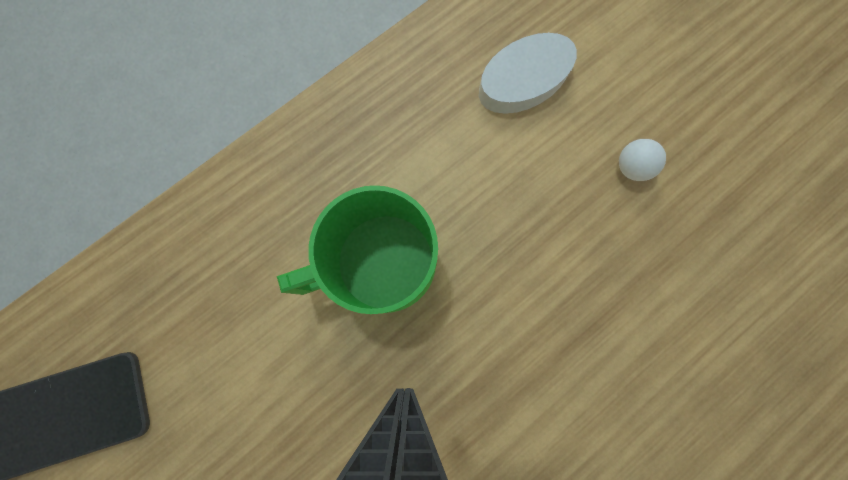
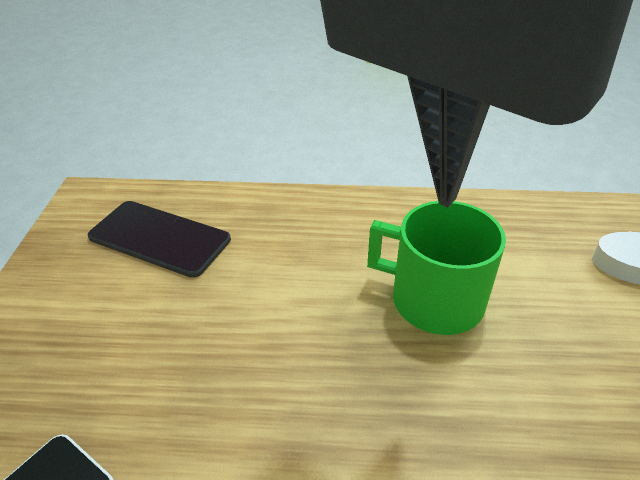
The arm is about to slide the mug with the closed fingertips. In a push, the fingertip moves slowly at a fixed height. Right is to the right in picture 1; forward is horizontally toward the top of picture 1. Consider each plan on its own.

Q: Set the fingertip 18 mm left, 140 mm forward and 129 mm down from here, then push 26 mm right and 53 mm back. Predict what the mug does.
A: It slides, and turns clockwise by about 40° (seen from above).

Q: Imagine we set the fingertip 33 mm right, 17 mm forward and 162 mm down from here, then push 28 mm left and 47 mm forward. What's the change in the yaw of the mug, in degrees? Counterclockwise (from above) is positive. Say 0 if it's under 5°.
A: 9

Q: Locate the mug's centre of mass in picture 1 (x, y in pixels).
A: [374, 259]

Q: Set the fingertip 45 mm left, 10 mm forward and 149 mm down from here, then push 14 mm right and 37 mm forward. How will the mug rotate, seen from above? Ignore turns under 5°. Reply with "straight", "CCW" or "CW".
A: CCW

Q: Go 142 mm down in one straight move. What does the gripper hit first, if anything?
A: Nothing

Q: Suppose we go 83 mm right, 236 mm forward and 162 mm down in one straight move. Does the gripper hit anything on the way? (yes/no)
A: yes

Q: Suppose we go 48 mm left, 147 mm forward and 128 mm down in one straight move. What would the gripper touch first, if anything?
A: The mug

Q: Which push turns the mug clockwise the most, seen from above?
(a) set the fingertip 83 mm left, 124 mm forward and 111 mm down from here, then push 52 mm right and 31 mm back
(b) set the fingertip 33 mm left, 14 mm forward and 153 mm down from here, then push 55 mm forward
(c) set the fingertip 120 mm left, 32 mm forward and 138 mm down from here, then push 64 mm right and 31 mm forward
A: (a)
